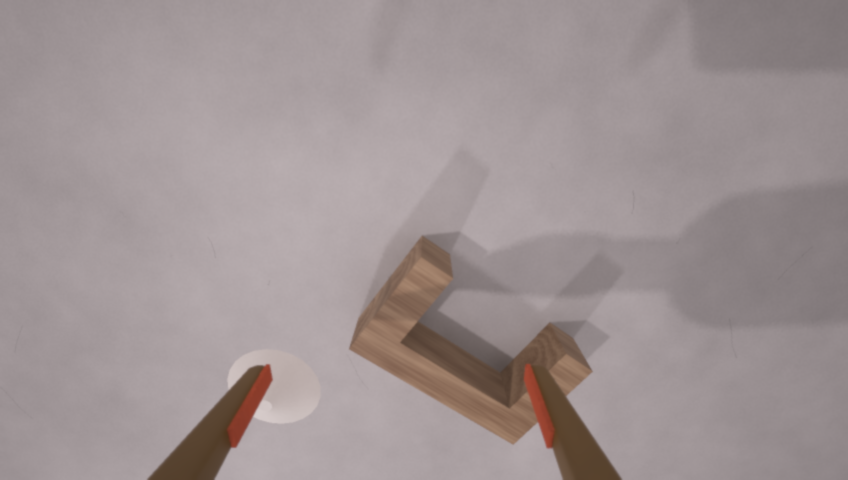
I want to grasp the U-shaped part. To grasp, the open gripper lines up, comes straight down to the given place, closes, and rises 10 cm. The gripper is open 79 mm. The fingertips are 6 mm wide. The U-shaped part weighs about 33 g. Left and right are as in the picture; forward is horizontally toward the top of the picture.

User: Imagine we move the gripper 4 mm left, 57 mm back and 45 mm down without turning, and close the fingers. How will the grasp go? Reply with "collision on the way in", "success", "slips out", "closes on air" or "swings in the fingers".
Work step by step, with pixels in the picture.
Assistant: Open fingertips: (314, 405) and (482, 405)
Their height above the table: 11 mm
Way in: a finger hits the U-shaped part at (488, 421).
Answer: collision on the way in
